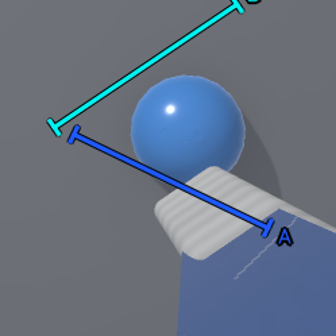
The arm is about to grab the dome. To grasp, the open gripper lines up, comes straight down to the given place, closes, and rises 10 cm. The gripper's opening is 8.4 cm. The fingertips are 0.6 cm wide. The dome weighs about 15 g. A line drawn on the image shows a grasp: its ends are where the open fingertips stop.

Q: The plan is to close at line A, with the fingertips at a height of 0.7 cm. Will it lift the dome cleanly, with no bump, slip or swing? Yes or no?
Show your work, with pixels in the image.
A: Open fingertips: [73, 134] and [267, 228]
Way in: clear.
The fingers overlap it by 0.7 cm from their tips.
They only catch its edge, so the first finger pushes it aside.
Answer: No
